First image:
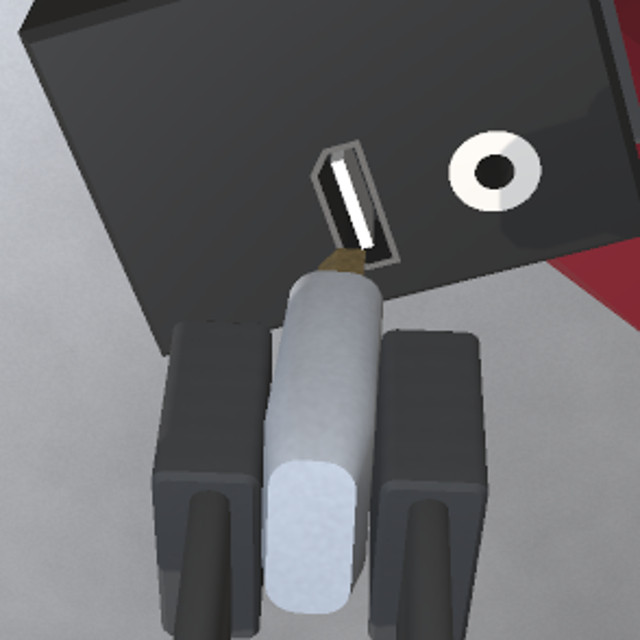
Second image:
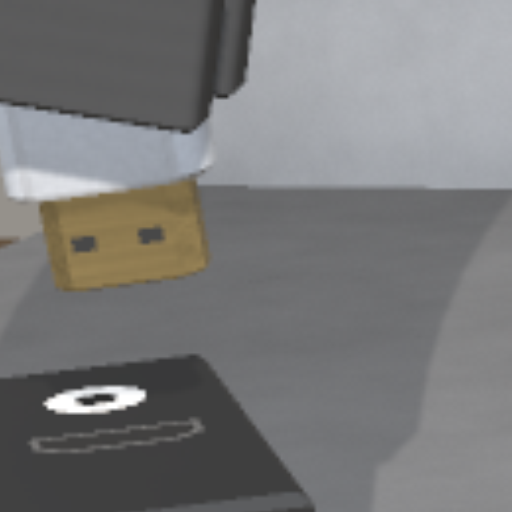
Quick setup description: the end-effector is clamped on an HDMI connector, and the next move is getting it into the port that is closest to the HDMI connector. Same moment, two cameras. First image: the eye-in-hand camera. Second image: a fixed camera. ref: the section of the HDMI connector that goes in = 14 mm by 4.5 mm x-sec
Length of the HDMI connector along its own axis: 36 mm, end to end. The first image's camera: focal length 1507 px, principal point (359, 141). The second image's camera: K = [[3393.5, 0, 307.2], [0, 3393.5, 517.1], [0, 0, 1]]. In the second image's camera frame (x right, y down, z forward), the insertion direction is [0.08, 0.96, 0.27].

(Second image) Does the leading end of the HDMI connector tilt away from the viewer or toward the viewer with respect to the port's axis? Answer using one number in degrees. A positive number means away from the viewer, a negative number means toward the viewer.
2

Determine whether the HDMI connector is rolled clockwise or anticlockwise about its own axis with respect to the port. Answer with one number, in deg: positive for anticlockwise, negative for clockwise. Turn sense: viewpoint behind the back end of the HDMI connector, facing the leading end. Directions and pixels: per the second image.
-20

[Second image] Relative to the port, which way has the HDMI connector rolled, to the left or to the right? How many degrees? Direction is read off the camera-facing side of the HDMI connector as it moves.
20° left

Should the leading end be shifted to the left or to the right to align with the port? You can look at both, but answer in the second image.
left

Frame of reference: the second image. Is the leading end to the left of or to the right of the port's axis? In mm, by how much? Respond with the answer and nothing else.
3 mm right

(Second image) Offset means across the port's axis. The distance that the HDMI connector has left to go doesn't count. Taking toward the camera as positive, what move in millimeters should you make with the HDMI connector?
-2 mm

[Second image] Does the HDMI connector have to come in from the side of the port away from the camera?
No
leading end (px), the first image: (339, 310)
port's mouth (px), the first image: (352, 209)
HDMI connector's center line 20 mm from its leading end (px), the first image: (325, 422)
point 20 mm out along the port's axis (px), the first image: (350, 314)
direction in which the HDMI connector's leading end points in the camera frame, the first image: [0.05, -0.39, 0.92]
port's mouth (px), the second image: (118, 438)
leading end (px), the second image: (131, 279)
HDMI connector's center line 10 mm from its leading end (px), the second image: (110, 171)
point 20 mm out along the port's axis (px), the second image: (96, 223)
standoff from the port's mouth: 15 mm
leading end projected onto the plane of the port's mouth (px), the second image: (147, 439)
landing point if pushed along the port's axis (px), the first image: (342, 232)

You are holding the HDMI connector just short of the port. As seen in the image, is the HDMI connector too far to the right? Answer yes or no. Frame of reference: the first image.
No

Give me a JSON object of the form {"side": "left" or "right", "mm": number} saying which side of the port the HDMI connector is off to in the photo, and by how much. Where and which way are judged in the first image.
{"side": "left", "mm": 1}
